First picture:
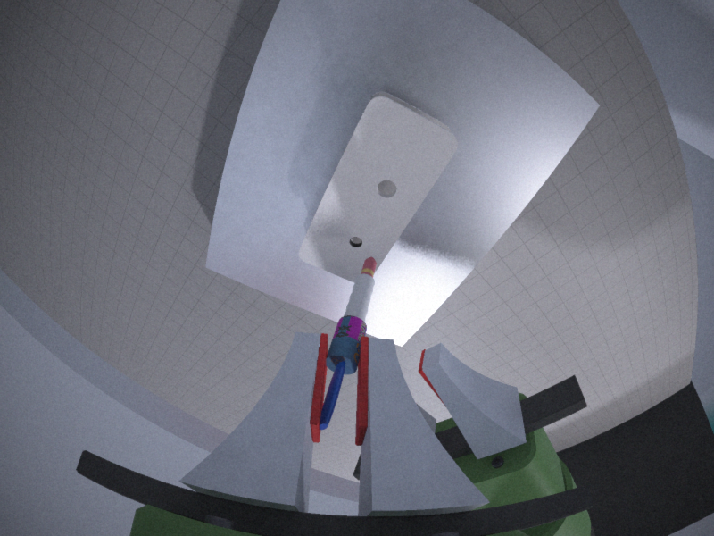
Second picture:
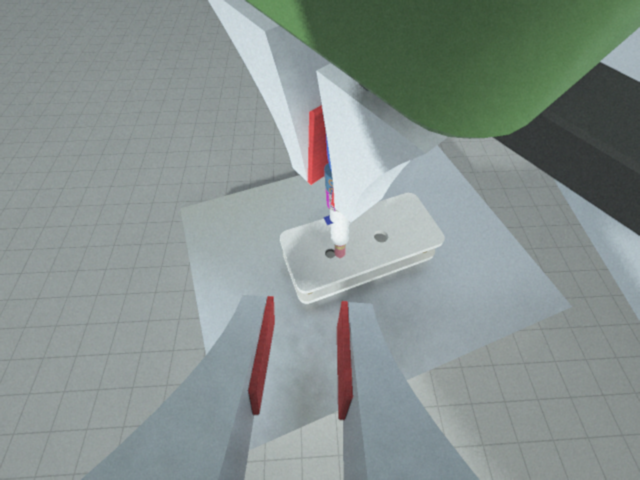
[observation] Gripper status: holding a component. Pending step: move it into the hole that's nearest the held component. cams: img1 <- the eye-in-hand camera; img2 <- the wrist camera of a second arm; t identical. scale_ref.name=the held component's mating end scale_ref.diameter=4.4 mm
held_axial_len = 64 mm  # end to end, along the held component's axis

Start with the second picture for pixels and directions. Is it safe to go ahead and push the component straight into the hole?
Not yet. Tilt the component's back end 4° right and 4° towards the camera, pivoting on its tip. Move the component 4 mm left and 5 mm away from the camera. Then push it straight in.
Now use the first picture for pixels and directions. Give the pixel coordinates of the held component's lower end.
x=371, y=259
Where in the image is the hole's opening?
x=355, y=242
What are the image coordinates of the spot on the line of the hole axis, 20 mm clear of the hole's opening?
x=349, y=276
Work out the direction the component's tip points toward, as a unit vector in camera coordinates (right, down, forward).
[0.20, -0.62, 0.76]
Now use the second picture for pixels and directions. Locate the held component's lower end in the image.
x=340, y=256
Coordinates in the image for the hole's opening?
x=330, y=253
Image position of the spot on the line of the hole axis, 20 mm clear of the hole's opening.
x=332, y=228
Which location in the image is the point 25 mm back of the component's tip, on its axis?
x=339, y=216
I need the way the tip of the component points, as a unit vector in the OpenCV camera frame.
[0.06, 0.58, 0.82]
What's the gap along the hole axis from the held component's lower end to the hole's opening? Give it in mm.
8 mm
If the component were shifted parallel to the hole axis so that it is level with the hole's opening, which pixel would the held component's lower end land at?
x=338, y=264
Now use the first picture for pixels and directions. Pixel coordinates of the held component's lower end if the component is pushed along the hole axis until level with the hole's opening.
x=372, y=246
